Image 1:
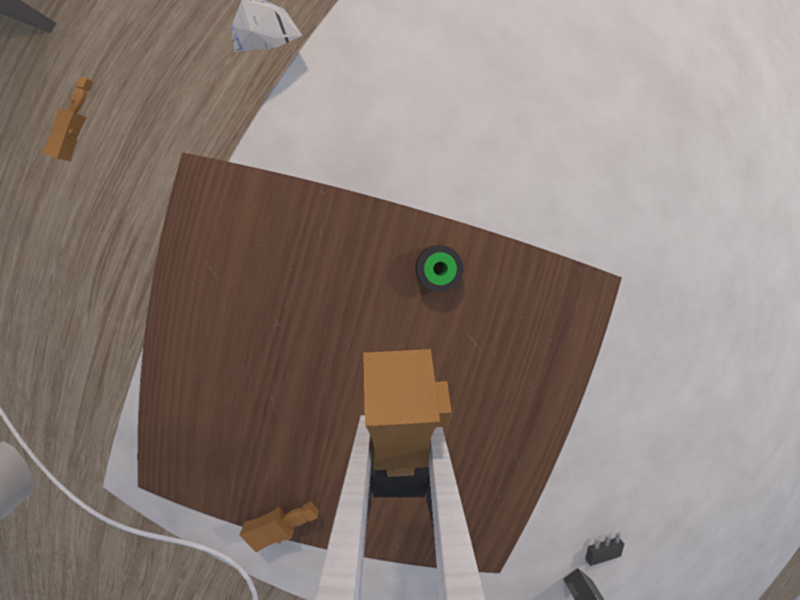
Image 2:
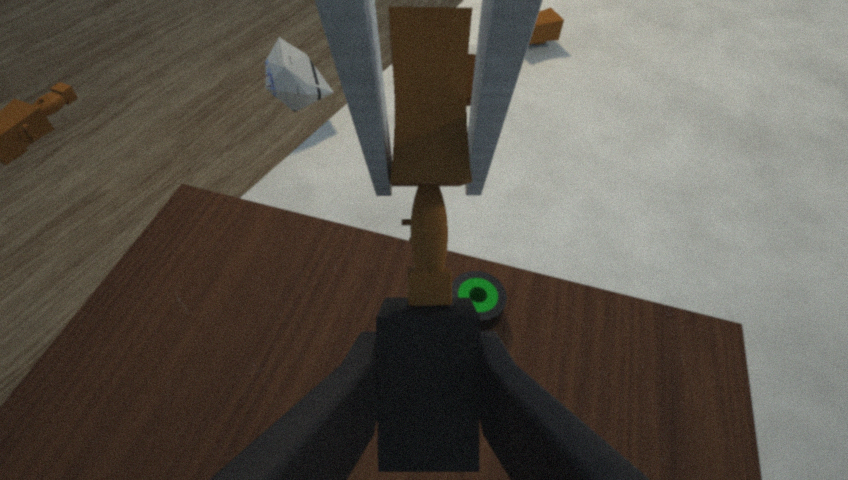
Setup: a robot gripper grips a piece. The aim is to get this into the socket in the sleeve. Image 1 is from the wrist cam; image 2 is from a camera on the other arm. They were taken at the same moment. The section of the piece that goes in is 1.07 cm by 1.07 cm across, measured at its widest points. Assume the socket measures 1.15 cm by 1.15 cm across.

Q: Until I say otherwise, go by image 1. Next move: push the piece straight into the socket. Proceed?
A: Not yet. Roll the piece 4 deg clockwise, as seen from its rear end. Move the piece 8.1 mm away from the camera. Then slide it straight in.
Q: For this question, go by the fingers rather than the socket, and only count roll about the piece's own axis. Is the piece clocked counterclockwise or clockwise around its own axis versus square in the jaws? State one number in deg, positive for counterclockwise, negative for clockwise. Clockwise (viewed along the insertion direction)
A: +4
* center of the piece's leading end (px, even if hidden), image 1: (399,464)
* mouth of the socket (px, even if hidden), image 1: (399,448)
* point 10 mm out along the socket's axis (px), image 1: (399,440)
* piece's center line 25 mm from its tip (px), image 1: (399,443)
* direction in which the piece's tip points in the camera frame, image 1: [0.00, 0.65, 0.76]
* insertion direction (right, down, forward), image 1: [0.00, 0.65, 0.76]
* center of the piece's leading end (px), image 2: (428,301)
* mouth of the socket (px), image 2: (427,305)
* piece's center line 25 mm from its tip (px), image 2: (428,203)
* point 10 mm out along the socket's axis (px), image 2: (427,269)
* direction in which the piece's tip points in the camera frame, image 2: [0.01, 1.00, 0.08]
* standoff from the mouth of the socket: 2.7 mm
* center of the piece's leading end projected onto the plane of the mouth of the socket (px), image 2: (429,311)
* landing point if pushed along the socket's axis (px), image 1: (399,466)
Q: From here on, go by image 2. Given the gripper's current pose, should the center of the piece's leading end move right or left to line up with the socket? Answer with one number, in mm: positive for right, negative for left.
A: -0.3
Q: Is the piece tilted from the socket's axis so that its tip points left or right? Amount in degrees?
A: 0 deg
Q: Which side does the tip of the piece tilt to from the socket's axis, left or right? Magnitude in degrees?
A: 0 deg
